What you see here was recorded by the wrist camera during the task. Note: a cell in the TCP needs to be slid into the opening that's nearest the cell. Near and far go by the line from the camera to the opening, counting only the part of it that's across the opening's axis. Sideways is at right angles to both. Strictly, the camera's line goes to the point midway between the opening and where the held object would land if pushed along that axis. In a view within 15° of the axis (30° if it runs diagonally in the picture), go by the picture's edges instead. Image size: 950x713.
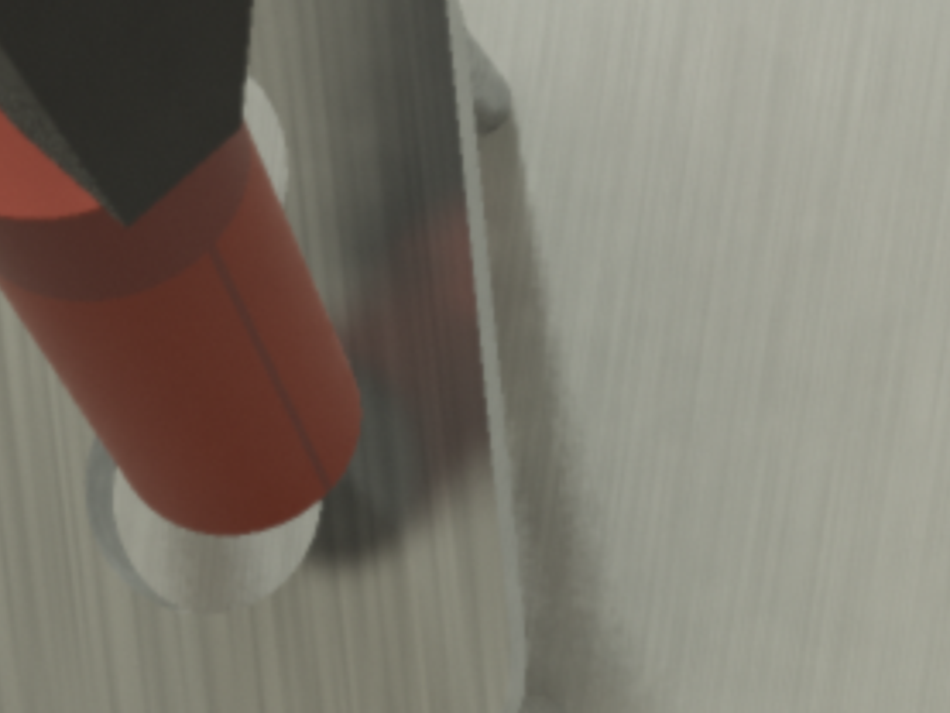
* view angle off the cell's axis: 33.7°
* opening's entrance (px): (202, 489)
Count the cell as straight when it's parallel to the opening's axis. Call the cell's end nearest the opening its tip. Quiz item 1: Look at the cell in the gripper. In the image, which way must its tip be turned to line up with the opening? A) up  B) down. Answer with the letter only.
A
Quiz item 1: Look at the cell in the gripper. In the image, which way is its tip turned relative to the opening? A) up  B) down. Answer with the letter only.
B
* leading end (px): (240, 426)
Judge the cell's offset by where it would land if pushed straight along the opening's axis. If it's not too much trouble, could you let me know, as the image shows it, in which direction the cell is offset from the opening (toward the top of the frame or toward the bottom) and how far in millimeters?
Toward the top of the frame, 4.3 mm
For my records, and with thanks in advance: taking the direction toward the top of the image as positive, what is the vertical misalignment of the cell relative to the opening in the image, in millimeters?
+4.3 mm
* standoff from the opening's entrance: 7.1 mm
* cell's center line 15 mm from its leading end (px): (158, 274)
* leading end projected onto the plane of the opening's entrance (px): (281, 445)
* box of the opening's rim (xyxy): [84, 363, 321, 614]
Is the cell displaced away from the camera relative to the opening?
No
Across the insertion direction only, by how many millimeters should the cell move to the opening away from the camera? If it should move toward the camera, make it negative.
+3.7 mm
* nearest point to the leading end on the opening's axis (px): (157, 473)
